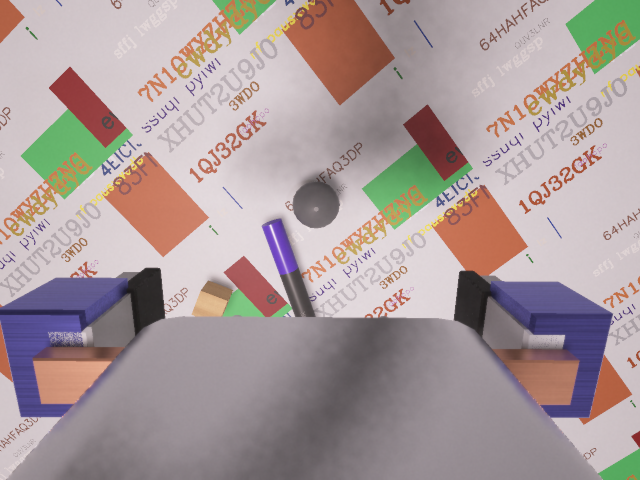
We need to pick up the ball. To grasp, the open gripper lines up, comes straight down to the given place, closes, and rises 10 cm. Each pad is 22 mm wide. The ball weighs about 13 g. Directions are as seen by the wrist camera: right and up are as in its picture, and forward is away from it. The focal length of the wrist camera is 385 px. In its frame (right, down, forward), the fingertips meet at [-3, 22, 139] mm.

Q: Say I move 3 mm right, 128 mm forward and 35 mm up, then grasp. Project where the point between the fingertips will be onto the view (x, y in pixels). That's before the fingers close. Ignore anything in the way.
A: [319, 222]

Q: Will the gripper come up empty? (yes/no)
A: yes

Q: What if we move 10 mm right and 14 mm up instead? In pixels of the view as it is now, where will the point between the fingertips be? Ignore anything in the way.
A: [339, 263]

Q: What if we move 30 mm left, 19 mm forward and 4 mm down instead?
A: [237, 303]
